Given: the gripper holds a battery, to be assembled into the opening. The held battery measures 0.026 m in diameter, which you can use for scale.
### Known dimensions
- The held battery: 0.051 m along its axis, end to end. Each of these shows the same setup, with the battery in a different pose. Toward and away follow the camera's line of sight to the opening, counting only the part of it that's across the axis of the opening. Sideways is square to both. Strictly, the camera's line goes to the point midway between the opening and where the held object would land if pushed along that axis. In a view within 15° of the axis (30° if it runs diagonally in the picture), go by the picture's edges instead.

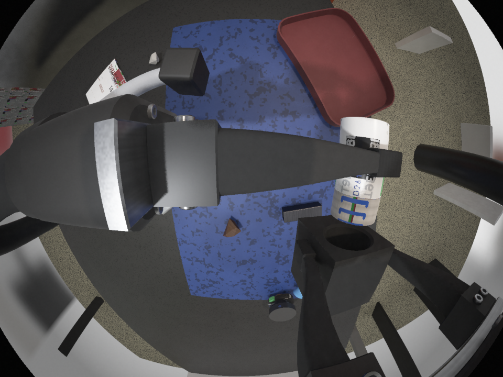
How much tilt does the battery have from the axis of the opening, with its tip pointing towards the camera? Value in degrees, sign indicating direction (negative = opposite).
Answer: +1

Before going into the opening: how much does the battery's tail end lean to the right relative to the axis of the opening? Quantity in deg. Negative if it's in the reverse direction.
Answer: +1

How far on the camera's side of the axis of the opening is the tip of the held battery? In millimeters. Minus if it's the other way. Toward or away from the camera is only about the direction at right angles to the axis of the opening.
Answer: 0

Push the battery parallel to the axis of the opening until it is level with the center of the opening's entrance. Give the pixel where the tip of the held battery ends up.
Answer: (348, 235)

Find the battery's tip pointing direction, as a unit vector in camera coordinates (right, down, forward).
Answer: [-0.04, 0.97, 0.26]

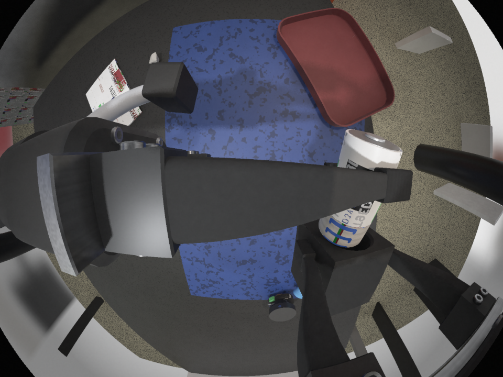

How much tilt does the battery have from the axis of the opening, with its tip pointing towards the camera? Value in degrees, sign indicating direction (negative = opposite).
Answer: -14

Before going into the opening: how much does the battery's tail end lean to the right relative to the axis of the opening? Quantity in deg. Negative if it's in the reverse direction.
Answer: +12

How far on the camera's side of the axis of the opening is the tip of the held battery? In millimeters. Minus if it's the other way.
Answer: +5

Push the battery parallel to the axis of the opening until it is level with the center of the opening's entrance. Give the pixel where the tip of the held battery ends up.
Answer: (338, 237)

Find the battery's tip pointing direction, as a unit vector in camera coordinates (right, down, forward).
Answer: [-0.04, 0.84, 0.54]

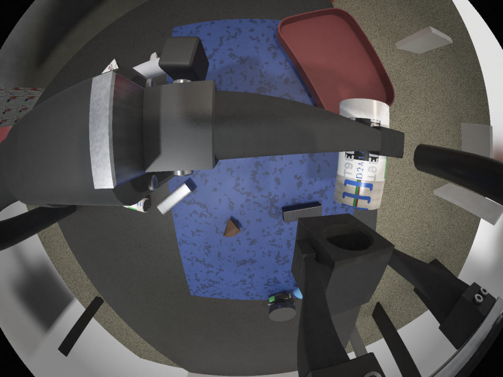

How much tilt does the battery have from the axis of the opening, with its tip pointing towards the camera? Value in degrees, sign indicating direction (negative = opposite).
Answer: 0

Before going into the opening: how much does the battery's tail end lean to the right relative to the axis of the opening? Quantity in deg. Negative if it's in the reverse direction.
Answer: 0

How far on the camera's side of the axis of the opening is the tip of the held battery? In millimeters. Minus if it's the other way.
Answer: 0

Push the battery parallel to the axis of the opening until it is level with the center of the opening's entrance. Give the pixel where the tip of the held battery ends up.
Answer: (349, 235)

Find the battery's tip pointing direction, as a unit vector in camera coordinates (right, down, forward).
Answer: [-0.01, 0.96, 0.26]

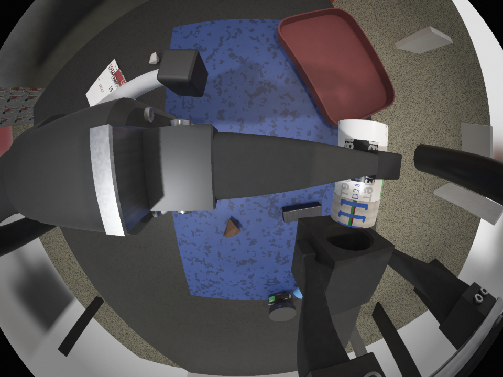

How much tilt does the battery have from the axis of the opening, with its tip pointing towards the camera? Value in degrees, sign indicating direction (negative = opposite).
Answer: 0

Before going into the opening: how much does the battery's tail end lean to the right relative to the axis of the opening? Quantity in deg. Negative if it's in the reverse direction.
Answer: 0

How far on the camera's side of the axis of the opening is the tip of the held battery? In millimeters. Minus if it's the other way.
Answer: 0

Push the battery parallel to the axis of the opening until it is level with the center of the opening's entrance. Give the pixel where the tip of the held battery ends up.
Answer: (348, 235)

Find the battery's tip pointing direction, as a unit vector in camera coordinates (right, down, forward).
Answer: [-0.01, 0.97, 0.26]

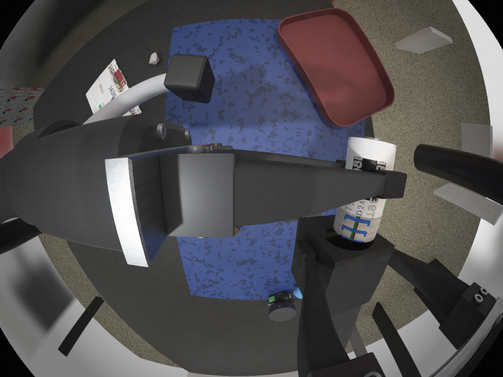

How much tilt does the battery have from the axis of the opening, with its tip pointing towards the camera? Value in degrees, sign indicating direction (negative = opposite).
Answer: 0

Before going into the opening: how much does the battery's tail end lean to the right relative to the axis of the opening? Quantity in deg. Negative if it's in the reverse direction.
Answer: +3

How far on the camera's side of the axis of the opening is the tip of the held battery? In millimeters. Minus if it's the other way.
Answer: -2

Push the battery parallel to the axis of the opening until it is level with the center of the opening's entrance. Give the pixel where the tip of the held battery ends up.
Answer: (353, 234)

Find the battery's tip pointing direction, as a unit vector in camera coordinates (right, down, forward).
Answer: [-0.05, 0.96, 0.29]

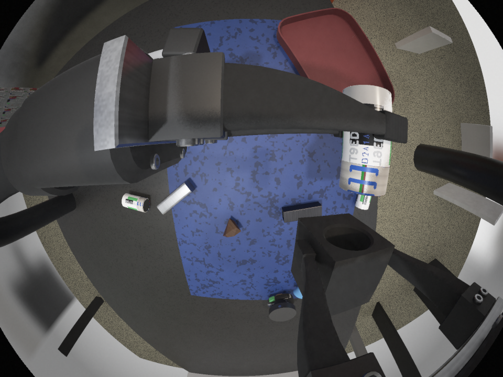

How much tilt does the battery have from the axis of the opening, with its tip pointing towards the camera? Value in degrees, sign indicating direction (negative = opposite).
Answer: 0

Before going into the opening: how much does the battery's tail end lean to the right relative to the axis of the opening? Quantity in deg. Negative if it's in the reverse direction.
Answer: 0

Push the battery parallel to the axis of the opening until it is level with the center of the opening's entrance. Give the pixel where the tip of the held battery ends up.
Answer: (352, 236)

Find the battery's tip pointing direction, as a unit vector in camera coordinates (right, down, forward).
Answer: [-0.01, 0.97, 0.26]

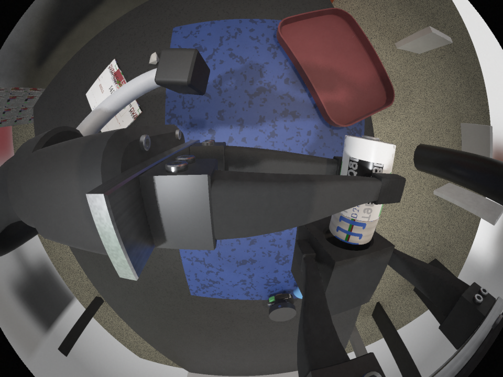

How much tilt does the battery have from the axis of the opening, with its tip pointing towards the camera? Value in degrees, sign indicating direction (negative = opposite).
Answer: -4

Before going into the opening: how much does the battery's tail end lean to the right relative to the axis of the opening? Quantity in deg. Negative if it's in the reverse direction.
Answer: +4

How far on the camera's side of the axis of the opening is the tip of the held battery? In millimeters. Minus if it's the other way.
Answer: 0

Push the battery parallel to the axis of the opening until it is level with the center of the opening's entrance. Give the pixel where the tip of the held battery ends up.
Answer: (349, 236)

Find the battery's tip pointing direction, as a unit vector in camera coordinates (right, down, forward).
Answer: [-0.02, 0.94, 0.35]

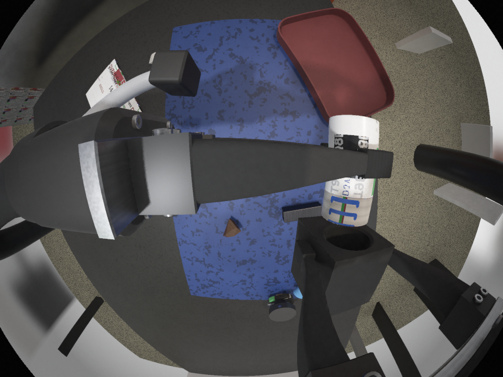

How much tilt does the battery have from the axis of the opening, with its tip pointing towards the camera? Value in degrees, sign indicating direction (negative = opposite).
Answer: +3

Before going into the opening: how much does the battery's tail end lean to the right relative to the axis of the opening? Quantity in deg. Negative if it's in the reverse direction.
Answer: 0

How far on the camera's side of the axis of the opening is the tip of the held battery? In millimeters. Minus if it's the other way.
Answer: +4

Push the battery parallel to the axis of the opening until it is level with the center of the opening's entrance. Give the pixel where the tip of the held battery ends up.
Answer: (340, 236)

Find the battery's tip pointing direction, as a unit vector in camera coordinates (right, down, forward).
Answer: [-0.03, 0.98, 0.22]
